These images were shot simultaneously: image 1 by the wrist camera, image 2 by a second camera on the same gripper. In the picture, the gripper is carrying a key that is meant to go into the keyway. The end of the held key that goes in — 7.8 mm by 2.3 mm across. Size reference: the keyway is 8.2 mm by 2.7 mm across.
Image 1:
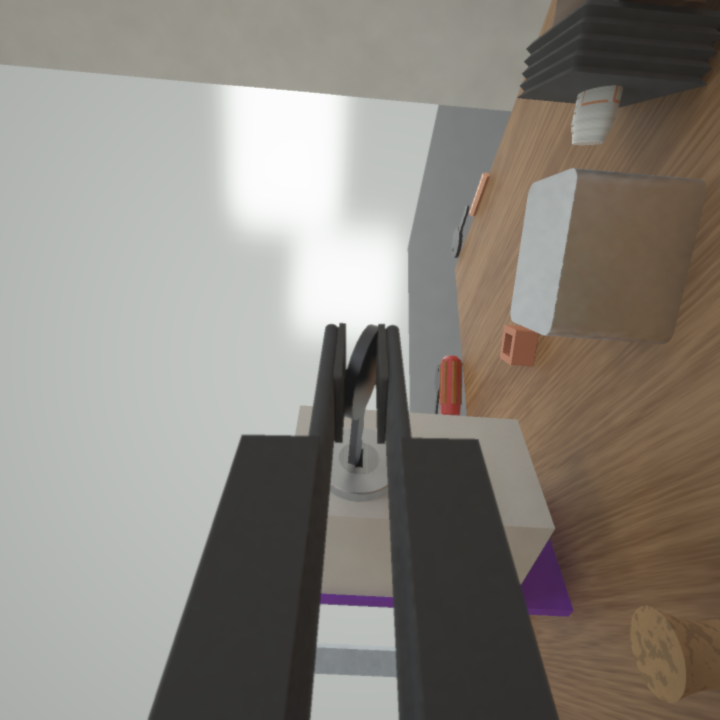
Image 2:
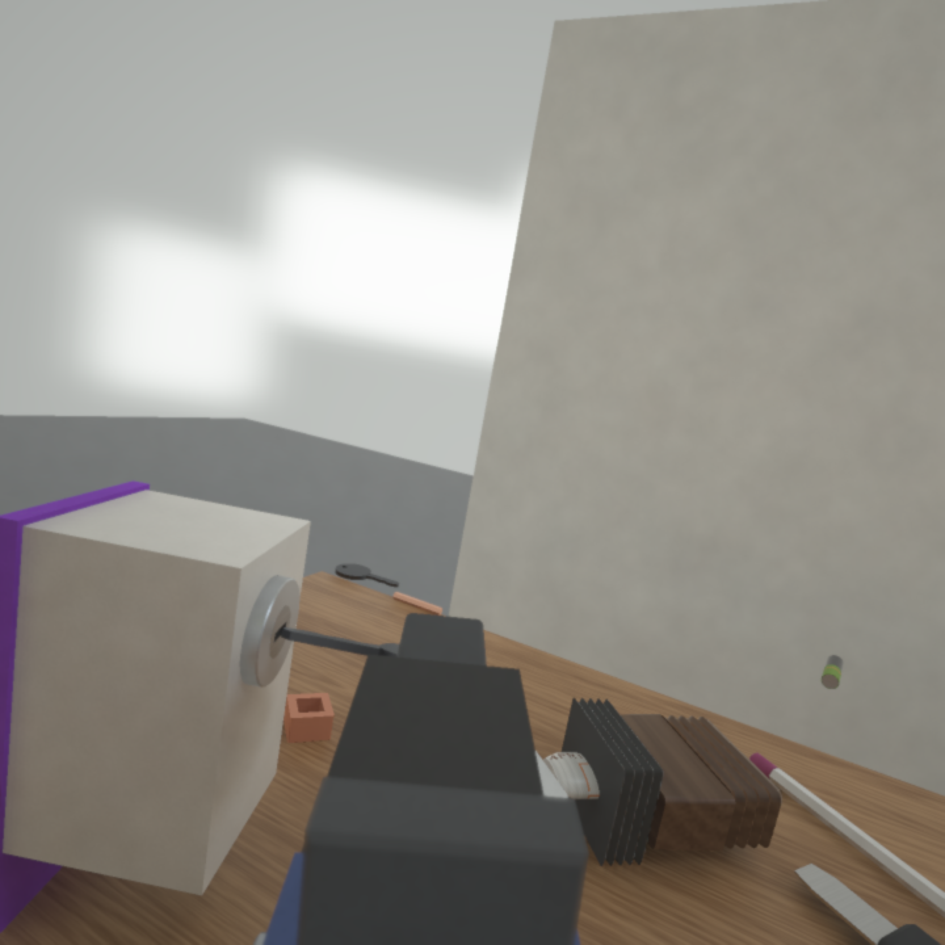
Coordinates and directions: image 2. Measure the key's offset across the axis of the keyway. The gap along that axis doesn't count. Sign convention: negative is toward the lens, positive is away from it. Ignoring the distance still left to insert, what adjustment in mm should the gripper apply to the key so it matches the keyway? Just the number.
3.4
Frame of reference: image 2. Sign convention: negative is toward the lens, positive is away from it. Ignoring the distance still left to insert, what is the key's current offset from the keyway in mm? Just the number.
-3.4
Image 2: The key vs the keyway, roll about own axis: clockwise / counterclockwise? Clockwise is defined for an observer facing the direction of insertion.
Clockwise
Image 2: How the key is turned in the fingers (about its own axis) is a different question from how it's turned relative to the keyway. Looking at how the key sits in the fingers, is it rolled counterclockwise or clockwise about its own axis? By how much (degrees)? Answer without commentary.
19° clockwise
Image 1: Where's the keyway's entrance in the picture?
[359, 457]
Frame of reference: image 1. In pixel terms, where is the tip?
[354, 461]
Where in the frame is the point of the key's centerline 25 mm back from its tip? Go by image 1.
[360, 406]
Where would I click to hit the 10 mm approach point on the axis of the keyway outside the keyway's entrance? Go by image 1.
[361, 437]
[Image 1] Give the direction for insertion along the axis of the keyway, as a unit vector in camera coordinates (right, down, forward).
[-0.08, 0.78, 0.62]
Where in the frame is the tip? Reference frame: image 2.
[283, 632]
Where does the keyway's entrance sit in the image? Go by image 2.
[280, 631]
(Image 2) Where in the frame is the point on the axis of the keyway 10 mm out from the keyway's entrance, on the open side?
[317, 639]
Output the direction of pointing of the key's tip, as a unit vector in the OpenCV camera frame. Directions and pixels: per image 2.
[-0.98, -0.18, 0.04]
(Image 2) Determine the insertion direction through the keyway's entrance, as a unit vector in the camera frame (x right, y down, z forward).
[-0.98, -0.18, 0.04]
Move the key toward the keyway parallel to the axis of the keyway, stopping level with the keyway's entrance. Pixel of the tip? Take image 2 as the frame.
[276, 630]
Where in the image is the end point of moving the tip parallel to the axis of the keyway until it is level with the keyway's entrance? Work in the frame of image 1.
[354, 464]
